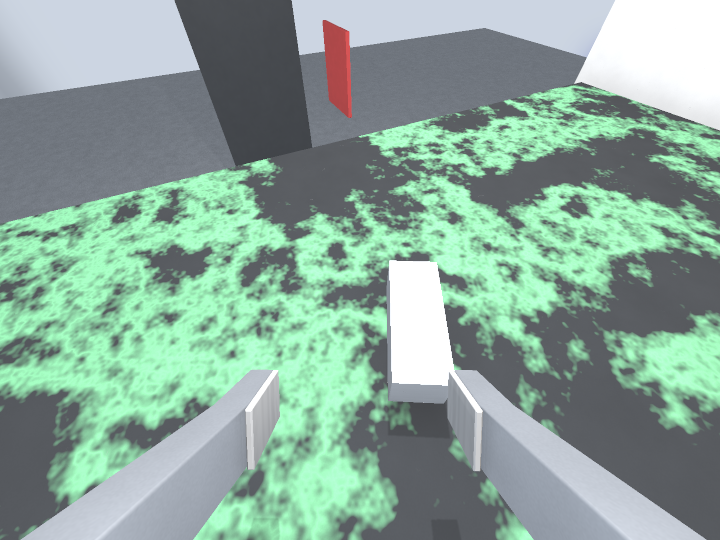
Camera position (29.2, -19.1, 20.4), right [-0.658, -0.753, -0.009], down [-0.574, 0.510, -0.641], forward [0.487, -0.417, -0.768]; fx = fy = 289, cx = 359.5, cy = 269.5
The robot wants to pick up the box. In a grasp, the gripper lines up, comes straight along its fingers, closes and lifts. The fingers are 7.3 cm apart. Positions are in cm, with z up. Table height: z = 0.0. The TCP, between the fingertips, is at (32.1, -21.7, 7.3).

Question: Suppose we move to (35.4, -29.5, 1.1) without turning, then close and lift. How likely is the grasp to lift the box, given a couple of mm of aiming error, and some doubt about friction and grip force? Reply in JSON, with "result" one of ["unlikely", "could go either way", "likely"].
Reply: {"result": "likely"}

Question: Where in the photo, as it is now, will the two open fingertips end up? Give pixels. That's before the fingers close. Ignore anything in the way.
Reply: (364, 314) and (459, 314)

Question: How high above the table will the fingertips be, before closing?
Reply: 1.1 cm
